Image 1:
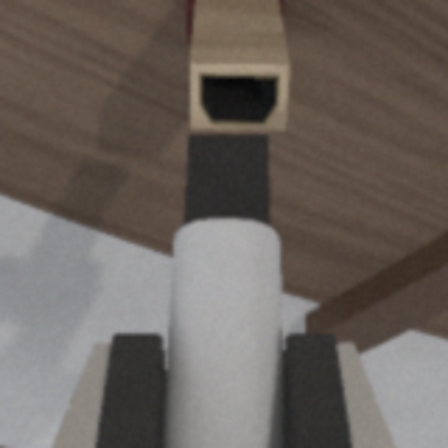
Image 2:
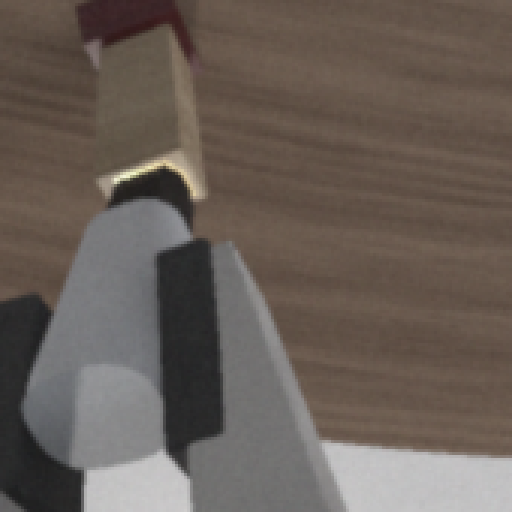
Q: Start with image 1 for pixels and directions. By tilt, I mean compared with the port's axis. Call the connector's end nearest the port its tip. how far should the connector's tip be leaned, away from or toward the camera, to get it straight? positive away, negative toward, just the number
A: +18°
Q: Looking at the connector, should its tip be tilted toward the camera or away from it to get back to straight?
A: away
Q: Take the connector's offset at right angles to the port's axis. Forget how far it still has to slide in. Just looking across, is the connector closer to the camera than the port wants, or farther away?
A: farther away
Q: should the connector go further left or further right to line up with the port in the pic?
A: further right
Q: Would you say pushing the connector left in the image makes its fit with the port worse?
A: Yes
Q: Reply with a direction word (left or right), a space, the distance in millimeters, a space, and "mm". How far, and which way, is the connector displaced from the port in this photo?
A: left 1.9 mm
